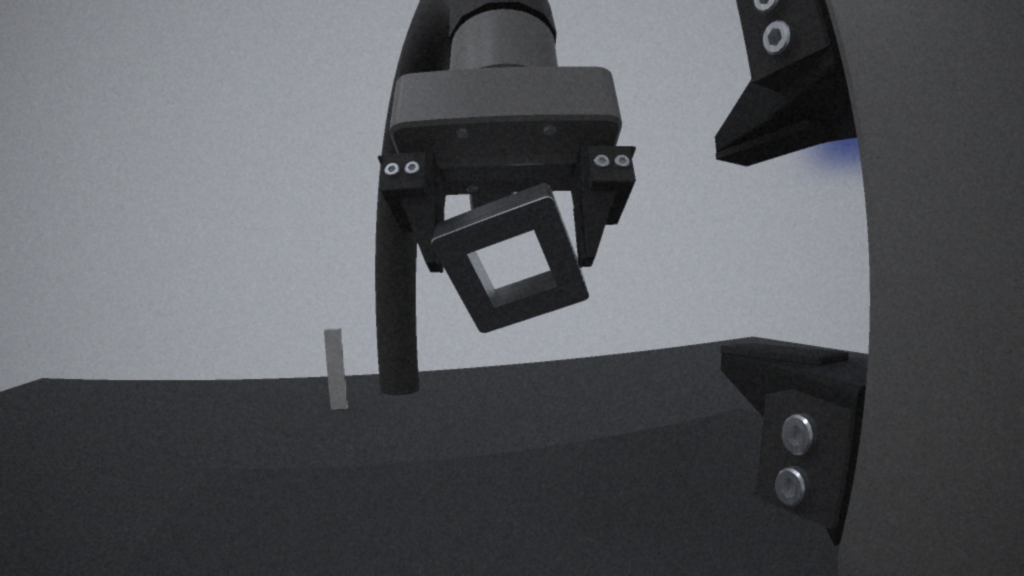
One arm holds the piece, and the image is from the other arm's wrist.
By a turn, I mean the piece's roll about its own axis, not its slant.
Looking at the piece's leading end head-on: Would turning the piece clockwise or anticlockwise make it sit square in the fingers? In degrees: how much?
20° clockwise
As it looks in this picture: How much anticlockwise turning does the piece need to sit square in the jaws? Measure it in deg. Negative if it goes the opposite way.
-20
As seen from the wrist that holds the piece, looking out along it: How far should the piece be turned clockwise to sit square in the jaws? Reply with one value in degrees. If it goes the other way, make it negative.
-20
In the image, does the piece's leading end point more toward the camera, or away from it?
toward
